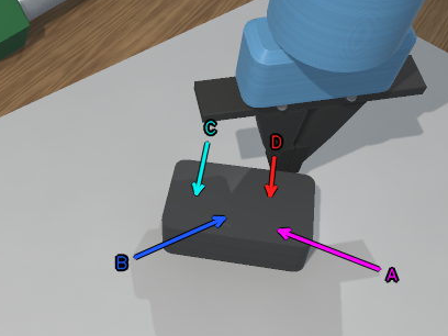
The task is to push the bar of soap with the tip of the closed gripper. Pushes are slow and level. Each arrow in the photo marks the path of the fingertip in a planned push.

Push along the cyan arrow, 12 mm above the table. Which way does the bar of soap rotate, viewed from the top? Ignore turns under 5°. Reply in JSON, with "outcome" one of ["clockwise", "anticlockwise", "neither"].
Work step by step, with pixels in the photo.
The push goes from (207, 143) to (196, 193).
In the photo, it goes mostly down.
The center of mass is at (238, 213).
The push's line passes left of the center of mass.
Pushing down, left of the center of mass, turns it counterclockwise.
Answer: {"outcome": "anticlockwise"}
